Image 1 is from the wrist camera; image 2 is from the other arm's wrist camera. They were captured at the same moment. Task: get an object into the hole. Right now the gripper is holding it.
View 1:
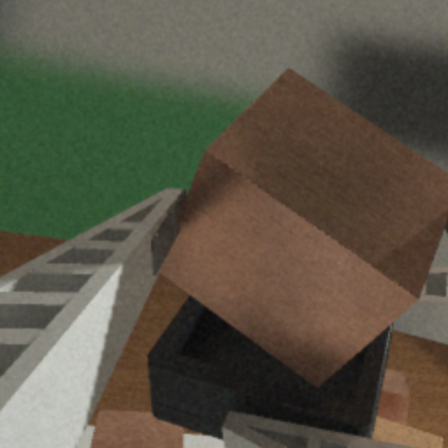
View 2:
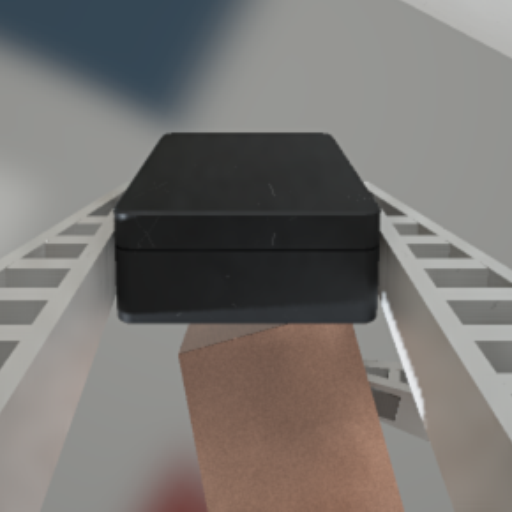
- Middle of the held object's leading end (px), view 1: [269, 276]
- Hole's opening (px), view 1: [281, 325]
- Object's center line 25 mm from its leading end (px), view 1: [297, 236]
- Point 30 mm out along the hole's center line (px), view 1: [283, 252]
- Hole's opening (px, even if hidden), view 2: [247, 249]
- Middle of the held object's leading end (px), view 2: [255, 317]
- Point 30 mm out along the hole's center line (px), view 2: [247, 353]
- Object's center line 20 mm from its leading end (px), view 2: [273, 395]
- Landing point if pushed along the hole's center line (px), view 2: [255, 244]
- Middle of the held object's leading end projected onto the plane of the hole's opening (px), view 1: [268, 327]
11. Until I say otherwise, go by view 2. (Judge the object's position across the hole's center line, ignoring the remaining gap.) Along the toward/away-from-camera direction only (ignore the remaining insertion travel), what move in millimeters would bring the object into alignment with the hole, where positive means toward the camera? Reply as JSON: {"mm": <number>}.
{"mm": 3.6}
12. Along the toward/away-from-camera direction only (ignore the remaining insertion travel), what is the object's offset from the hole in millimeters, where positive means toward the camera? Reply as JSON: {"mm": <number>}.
{"mm": -3.6}
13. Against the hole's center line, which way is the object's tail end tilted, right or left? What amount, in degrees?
14° right
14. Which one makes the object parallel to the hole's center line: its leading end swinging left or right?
Right
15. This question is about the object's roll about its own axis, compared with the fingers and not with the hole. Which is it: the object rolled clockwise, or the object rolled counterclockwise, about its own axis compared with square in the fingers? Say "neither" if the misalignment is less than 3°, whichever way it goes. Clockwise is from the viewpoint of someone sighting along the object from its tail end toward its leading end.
Clockwise
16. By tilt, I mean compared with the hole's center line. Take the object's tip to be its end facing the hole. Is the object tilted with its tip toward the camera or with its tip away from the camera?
It's tilted 24° with its tip away from the camera.
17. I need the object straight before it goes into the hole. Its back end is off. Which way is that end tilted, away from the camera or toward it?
Toward the camera.
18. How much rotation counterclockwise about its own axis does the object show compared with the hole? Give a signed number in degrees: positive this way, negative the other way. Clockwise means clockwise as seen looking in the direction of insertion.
-7
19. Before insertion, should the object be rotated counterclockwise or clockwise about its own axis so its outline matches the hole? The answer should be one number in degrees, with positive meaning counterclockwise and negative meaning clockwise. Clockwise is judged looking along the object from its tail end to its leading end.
7
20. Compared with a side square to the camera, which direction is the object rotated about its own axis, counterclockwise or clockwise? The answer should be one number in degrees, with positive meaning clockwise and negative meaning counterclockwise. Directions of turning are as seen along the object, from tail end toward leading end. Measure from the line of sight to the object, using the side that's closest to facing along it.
3
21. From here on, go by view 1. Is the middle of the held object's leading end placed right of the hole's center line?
No
